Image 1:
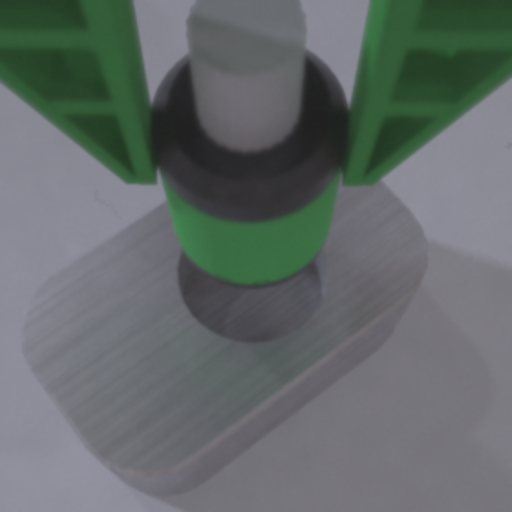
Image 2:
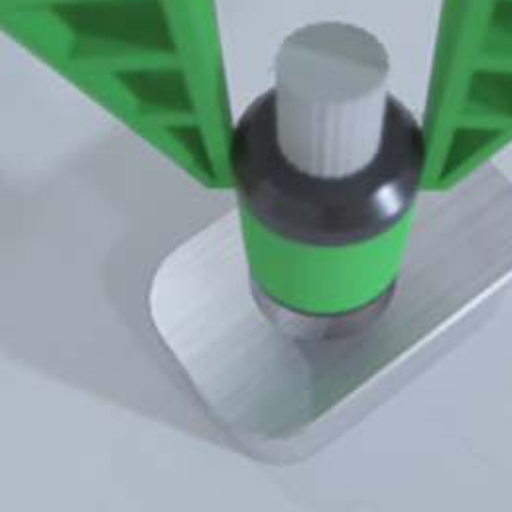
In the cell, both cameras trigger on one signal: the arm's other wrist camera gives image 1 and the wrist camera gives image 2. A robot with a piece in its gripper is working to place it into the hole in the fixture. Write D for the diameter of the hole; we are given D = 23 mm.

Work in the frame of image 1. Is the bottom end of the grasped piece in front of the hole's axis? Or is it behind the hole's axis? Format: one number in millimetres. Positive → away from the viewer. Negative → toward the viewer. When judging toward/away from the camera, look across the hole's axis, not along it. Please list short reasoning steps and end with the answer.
Image 1: lower end at (252, 223), hole at (252, 271)
Image 2: lower end at (323, 252), hole at (322, 270)
Let g be the gap along the axis, d the offset away from image 1's camera, and s the offset to the right in image 1
s ≈ -0.2 mm
In image 1 it looks 6.7 mm out along the axis: 0.41 g + 0.91 d = 6.7
In image 2 it looks 2.5 mm out along the axis: 0.41 g - 0.91 d + 0.02 s = 2.5
Solving: g = 11.2 mm, d = 2.3 mm
=> 2.3
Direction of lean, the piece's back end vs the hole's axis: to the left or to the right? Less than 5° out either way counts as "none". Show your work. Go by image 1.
Lower end at (252, 223)
30 mm back along its center line: (248, 89)
If it were straight, that would be at (254, 81)
The difference has a component of 6.6 px to the left
At about 10.03 px/mm, that's 6.6 / 10.03 = 0.7 mm
Its back end leans asin(0.7 / 30) = 1° that way, so its lower end points to the right
=> none
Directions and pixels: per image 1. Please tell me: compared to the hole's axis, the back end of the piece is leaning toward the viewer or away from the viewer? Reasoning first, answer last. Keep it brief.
If it were straight, the piece would be seen about 28° from end-on
It's seen about 26° from end-on
Its back end leans 28 - 26 = 2° toward the viewer, so its lower end points away from the viewer
=> toward
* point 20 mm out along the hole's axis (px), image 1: (253, 207)
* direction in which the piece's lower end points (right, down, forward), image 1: [0.03, 0.27, 0.96]
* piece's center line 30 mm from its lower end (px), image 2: (329, 119)
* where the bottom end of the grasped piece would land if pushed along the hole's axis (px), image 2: (323, 284)
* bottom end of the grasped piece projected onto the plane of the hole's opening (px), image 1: (251, 257)
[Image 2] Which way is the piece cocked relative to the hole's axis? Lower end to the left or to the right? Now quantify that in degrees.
left, 1°
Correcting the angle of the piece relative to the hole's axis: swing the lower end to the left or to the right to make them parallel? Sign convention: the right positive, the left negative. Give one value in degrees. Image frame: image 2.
1
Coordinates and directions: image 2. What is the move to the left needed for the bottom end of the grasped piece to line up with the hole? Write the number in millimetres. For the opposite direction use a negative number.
0.1
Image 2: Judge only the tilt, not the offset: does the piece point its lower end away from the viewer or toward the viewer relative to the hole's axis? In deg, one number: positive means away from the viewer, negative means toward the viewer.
-2
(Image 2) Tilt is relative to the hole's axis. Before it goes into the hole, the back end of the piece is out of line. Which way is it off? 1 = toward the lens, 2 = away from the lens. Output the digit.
2
